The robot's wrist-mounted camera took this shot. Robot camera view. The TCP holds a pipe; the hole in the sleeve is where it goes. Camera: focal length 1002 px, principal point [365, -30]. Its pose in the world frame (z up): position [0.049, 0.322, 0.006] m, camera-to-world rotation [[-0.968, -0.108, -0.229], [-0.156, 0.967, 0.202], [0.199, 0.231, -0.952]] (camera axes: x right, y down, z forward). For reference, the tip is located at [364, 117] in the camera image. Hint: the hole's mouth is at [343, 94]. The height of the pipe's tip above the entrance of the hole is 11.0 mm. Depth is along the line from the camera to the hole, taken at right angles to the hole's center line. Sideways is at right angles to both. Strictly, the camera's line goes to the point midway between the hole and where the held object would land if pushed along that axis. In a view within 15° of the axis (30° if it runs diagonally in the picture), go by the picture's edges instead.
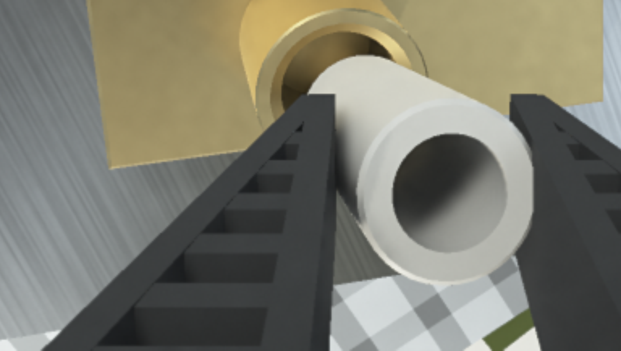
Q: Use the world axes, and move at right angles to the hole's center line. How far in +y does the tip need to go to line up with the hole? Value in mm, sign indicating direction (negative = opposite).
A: 0.3
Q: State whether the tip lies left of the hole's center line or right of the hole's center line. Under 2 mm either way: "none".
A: none
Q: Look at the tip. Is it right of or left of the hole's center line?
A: Right
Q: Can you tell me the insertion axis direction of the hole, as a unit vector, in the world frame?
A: [0.00, 0.00, -1.00]
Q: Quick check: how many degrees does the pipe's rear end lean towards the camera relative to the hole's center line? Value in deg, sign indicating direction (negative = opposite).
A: 13
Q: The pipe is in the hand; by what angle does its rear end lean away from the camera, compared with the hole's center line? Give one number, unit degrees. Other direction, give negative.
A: -13
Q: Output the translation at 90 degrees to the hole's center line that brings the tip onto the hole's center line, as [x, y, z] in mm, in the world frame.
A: [1.3, 0.3, 0.0]
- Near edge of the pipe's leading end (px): [335, 63]
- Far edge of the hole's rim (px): [369, 143]
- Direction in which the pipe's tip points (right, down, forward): [-0.17, 0.00, 0.99]
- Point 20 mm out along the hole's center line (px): [368, 141]
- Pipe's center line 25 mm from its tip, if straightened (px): [402, 188]
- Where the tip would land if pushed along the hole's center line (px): [351, 93]
